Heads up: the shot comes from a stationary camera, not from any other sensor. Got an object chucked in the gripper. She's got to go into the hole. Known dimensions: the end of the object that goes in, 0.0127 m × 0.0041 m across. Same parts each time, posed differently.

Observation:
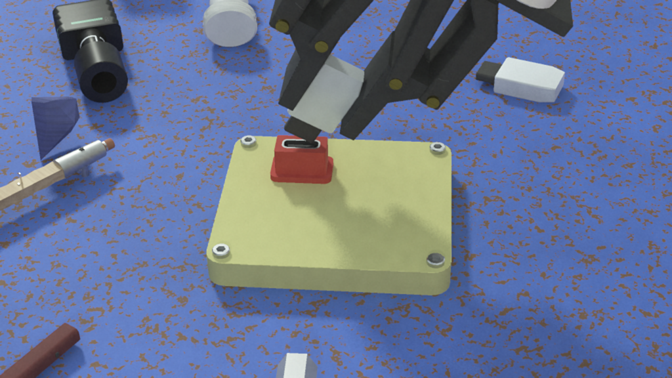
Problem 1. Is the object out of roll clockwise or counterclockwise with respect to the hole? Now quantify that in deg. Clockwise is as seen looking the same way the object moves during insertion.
1 degree counterclockwise

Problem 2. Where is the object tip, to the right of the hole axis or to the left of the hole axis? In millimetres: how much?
1 mm left

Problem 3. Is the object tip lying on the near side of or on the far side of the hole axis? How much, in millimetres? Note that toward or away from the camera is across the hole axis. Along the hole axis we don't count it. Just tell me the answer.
2 mm to the far side

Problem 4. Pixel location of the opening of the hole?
(301, 144)

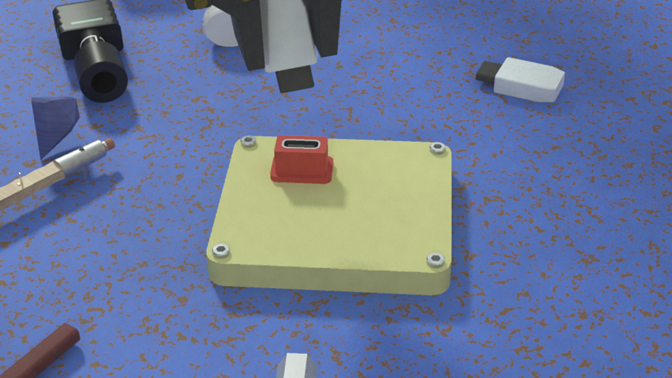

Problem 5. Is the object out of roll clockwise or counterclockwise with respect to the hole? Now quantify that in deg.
6 degrees counterclockwise

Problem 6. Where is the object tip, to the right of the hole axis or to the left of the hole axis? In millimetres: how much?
1 mm left

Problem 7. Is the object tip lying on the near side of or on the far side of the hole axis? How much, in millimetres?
4 mm to the near side

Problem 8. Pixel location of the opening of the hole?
(301, 144)
